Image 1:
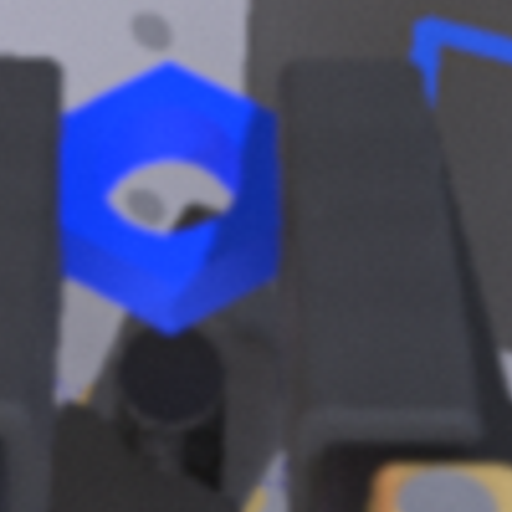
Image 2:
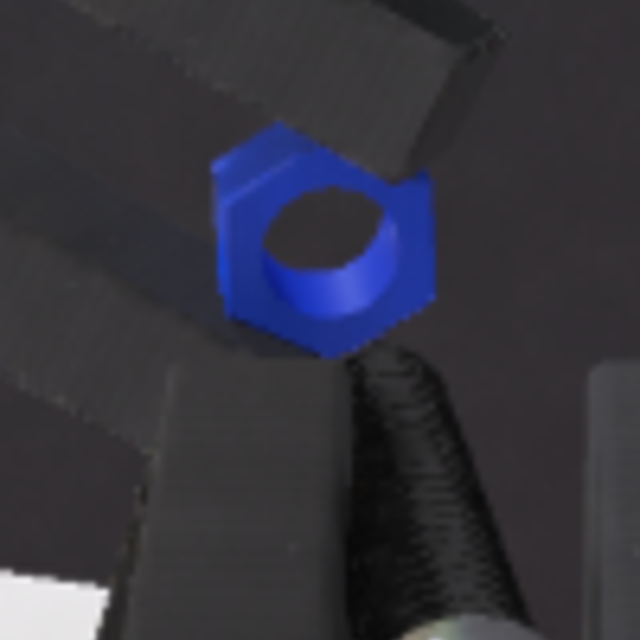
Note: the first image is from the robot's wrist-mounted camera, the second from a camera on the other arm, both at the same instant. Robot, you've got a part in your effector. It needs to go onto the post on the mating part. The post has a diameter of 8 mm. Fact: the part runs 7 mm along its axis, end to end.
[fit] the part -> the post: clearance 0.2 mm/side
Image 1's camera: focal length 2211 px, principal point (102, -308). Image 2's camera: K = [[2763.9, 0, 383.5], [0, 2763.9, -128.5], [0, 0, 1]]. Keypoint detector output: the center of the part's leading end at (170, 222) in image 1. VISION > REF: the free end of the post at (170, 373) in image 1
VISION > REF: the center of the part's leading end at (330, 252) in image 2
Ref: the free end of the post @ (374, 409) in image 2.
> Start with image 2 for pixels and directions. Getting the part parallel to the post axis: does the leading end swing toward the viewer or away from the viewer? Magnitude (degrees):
0 degrees
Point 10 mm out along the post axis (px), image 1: (169, 308)
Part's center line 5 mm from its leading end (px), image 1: (170, 182)
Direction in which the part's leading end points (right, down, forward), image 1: [0.03, 0.66, 0.75]
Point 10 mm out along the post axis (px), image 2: (351, 332)
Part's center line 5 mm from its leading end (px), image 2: (320, 221)
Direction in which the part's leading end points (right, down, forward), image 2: [0.13, 0.25, -0.96]
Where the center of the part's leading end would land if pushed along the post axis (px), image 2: (377, 408)
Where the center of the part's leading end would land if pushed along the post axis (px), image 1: (172, 372)
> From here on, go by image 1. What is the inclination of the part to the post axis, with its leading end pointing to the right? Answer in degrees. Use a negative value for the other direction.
0
